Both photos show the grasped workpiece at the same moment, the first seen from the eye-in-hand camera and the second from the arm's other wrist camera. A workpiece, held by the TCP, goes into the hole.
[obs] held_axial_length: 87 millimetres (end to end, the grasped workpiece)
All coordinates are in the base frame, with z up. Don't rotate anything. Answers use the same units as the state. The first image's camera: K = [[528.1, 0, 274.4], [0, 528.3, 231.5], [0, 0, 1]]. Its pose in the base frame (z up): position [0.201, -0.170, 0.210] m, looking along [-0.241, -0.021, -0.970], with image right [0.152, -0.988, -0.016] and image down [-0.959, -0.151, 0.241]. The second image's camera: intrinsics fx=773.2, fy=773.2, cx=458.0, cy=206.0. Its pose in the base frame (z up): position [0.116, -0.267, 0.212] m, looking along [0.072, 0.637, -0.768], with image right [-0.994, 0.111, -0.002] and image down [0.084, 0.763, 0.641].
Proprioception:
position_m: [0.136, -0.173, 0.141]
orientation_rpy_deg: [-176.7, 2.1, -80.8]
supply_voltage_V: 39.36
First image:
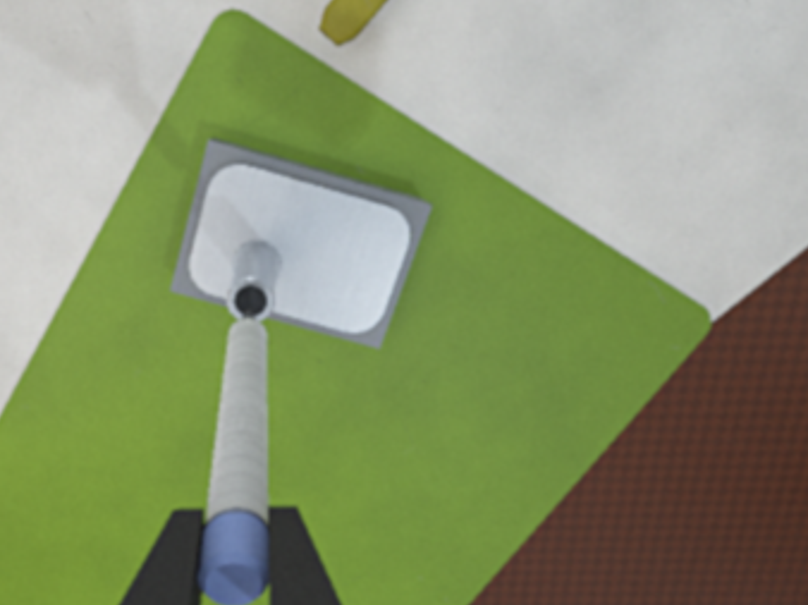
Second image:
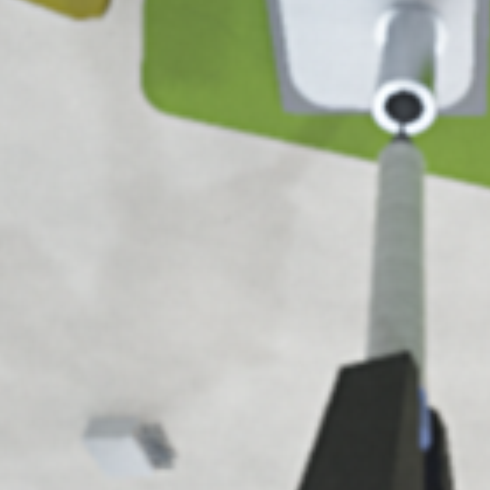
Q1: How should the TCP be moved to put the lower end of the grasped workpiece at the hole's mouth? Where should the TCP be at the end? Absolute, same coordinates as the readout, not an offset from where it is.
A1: [0.136, -0.173, 0.133]
